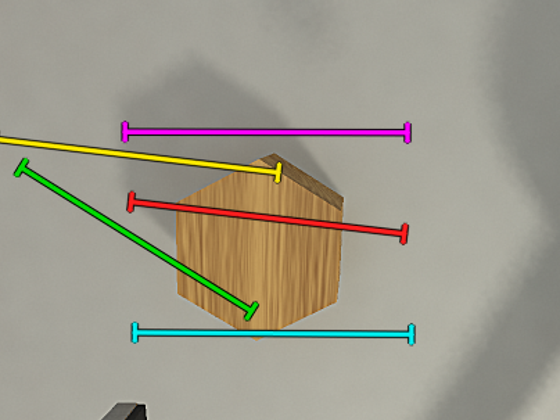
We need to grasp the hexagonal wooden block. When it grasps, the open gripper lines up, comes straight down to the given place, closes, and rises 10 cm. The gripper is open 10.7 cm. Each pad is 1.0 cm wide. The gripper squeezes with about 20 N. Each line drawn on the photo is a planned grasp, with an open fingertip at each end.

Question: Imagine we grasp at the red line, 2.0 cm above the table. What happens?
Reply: It's held firmly, and lifts cleanly.
